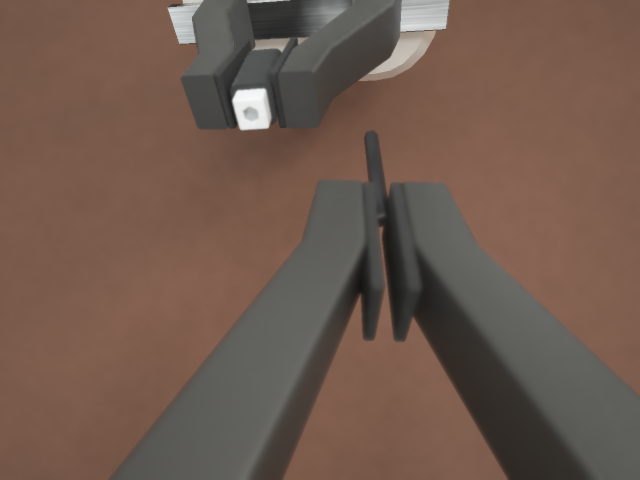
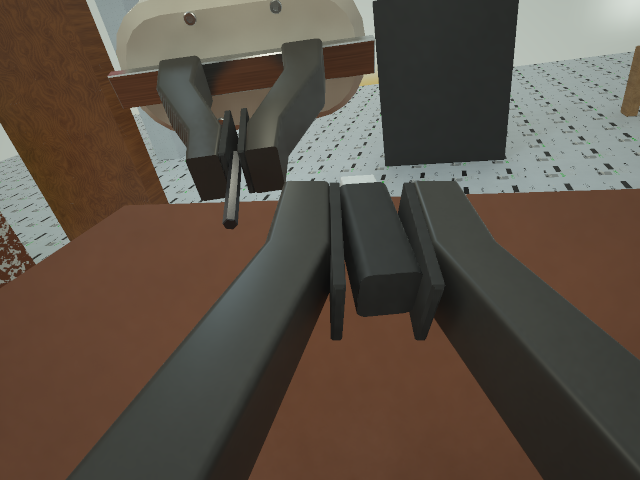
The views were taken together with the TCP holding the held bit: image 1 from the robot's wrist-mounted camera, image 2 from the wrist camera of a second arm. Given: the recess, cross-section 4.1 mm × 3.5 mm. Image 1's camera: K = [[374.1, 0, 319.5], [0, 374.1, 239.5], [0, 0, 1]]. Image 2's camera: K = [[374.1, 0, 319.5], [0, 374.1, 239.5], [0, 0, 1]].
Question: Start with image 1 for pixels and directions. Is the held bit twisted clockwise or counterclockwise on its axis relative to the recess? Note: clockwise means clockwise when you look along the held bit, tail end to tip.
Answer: clockwise
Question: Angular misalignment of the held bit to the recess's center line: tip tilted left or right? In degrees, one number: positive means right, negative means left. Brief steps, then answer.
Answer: Tip at x=370, y=135
30 mm back along its center line: x=381, y=216
If it were straight, that would be at x=380, y=213
The difference has a component of 1.2 px right
At about 5.1 px/mm, that's 1.2 / 5.1 = 0.2 mm
Its tail end leans asin(0.2 / 30) = 0° that way
Answer: 0
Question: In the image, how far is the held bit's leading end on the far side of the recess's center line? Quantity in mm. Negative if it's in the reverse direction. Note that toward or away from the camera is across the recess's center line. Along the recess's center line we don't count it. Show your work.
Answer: Image 1: tip at x=370, y=135, recess at x=250, y=115
Image 2: tip at x=230, y=224, recess at x=356, y=189
Let g be the gap along the axis, d the offset away from image 1's camera, and s the offset to the right in image 1
s ≈ 30.0 mm
In image 1 it looks -6.9 mm out along the axis: 0.48 g + 0.83 d - 0.28 s = -6.9
In image 2 it looks 1.3 mm out along the axis: 0.61 g - 0.78 d + 0.08 s = 1.3
Solving: g = 0.3 mm, d = 1.6 mm
Answer: 1.6
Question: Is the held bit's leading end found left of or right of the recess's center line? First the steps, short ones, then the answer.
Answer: Tip at x=370, y=135, recess at x=250, y=115
Gap along the axis ≈ 0.2 mm
Pushed straight in, it lands at x=370, y=135
Its miss has a component of 121.3 px right
Scale that way ≈ 4.05 px/mm
Offset = 121.3 / 4.05 = 30.0 mm
Answer: right
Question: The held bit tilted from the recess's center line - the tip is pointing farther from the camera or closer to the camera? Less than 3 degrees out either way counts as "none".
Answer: none
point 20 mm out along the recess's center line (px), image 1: x=234, y=160
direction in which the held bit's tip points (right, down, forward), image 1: [0.03, -0.72, 0.70]
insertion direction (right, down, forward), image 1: [0.03, -0.70, 0.71]
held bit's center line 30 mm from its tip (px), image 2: x=236, y=158
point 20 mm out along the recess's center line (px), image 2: x=342, y=144
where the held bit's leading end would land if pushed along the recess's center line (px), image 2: x=229, y=225
